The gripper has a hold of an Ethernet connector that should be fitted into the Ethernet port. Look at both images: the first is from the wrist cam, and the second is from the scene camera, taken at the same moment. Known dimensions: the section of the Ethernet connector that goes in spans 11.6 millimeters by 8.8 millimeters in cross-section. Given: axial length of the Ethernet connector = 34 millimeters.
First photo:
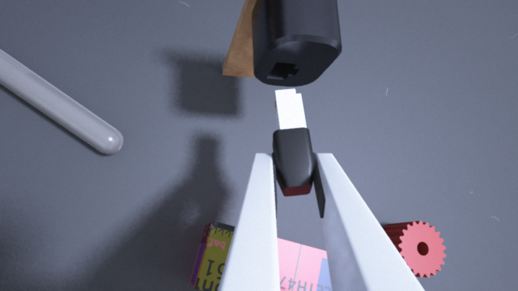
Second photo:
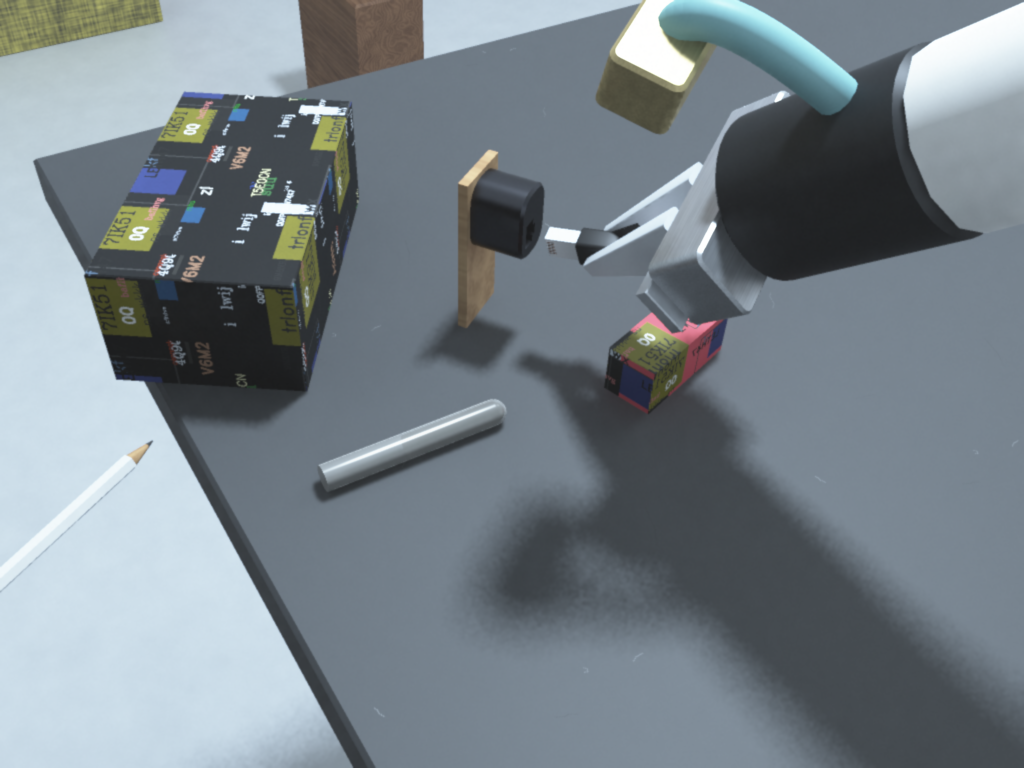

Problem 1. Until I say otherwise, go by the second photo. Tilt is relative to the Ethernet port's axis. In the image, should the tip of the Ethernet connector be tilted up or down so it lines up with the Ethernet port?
up
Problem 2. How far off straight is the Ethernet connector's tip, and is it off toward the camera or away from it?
5°, away from the camera
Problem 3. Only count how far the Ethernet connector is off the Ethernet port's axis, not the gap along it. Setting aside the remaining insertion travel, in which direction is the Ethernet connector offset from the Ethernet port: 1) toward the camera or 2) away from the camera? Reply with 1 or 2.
2
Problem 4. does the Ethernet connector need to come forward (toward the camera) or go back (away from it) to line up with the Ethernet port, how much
forward, 1.9 mm
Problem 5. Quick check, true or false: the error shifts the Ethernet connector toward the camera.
False
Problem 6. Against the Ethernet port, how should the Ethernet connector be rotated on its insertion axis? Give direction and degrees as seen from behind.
Clockwise 15°
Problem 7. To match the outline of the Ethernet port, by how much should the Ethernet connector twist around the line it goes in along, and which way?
Clockwise, 15°.
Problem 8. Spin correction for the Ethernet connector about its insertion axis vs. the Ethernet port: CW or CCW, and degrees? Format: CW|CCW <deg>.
CW 15
